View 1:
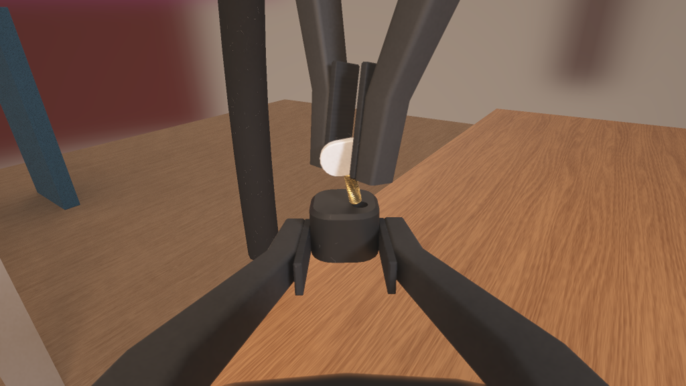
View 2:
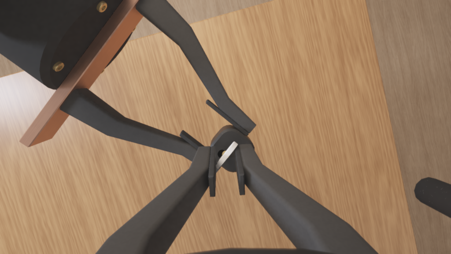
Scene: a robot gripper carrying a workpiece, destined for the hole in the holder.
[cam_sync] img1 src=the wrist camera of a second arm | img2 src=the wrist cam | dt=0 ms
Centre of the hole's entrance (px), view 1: x=359, y=204
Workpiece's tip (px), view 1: x=355, y=201

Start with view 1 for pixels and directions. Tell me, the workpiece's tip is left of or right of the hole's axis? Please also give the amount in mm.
Left, 1 mm

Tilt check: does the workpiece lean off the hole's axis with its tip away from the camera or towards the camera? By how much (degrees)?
Away, 9°

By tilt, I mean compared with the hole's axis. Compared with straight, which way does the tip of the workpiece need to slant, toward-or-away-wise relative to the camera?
Toward the camera
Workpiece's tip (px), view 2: x=225, y=154

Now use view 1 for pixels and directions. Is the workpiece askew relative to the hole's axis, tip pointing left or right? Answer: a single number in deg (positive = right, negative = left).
10

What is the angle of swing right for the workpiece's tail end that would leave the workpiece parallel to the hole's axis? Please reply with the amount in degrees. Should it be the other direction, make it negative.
10
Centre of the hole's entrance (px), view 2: x=222, y=154
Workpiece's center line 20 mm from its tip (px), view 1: x=343, y=144
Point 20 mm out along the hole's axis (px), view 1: x=360, y=142
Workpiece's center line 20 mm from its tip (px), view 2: x=226, y=155
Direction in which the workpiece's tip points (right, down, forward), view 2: [-0.02, 0.11, 0.99]

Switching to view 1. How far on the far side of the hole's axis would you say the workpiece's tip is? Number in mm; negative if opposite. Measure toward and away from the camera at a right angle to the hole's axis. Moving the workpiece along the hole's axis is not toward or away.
1
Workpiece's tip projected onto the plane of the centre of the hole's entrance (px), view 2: x=225, y=154
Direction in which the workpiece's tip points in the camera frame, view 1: [0.19, 0.85, 0.49]
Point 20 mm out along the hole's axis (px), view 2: x=222, y=164
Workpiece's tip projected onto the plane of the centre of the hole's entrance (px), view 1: x=355, y=202
